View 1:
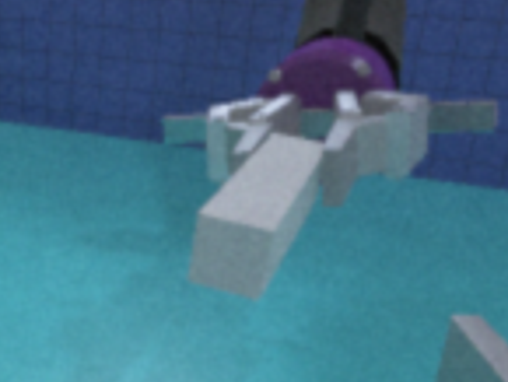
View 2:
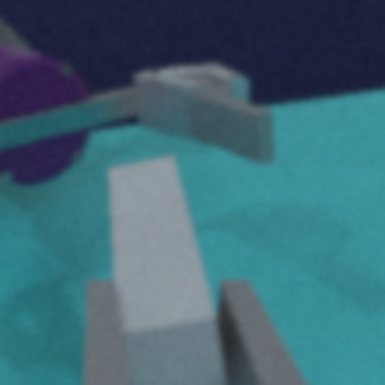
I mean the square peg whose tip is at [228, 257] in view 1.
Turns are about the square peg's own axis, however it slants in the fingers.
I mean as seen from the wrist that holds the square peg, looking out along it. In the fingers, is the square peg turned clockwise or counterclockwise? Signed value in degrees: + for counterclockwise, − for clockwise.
13
